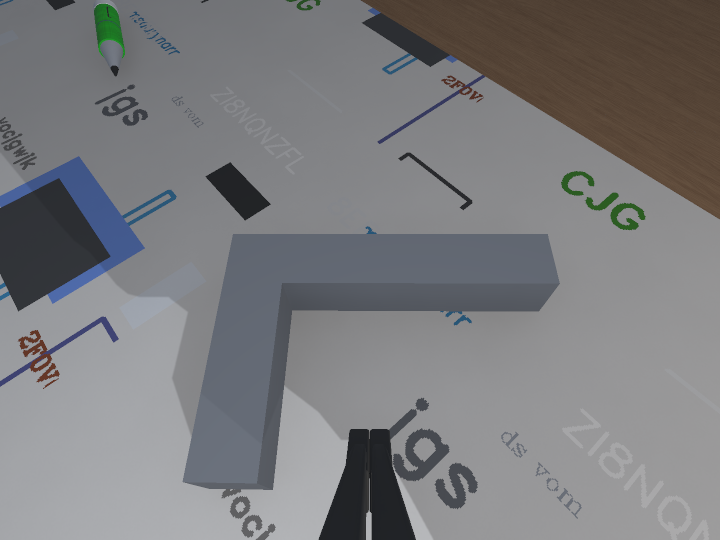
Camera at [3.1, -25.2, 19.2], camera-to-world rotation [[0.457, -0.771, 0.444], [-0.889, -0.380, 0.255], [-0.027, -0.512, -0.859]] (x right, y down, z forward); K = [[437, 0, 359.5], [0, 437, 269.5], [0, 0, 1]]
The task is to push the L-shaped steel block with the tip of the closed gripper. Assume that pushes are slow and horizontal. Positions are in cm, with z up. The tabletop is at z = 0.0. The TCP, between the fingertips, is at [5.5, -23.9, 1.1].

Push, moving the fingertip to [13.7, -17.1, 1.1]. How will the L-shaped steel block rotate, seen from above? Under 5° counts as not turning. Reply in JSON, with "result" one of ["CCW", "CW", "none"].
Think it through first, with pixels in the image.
The push goes from [369, 446] to [323, 230].
In the image, it goes mostly up.
The center of mass is at [342, 308].
The push's line passes through the center of mass.
Pushing up, through the center of mass, slides it with almost no turn.
Answer: {"result": "none"}
